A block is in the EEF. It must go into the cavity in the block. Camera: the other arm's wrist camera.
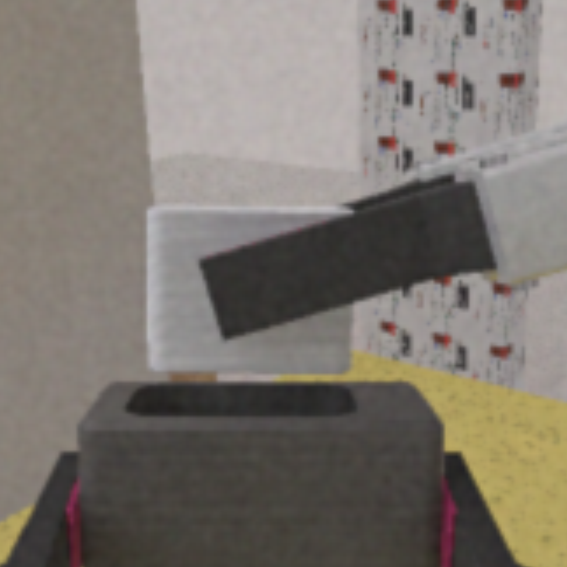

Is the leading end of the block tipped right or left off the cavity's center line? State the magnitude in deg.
1° left

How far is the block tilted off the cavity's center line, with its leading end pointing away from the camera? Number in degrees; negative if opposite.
0

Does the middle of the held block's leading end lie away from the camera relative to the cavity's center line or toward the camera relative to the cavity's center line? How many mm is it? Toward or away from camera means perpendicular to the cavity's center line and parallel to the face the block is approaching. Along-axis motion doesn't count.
Hard to tell from this view: probably between 8.0 mm toward and 5.0 mm away. A closer look or another angle would help.

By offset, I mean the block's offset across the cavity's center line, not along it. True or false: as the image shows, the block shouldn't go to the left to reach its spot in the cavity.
False

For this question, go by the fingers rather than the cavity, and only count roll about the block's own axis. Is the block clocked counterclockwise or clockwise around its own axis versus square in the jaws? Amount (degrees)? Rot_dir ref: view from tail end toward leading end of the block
0°

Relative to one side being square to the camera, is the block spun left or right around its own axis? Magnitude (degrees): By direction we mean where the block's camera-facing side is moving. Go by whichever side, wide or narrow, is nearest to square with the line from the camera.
1° right
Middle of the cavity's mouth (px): [241, 398]
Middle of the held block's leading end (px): [249, 362]
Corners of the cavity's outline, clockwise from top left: [138, 383], [347, 383], [361, 416], [118, 416]
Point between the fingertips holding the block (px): [213, 289]
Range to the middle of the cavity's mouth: 20.2 cm
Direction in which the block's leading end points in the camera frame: [-0.01, 0.99, 0.16]
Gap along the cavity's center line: 7.7 mm
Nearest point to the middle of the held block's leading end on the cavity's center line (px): [241, 361]
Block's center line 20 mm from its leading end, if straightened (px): [249, 261]
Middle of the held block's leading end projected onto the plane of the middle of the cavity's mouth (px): [249, 400]
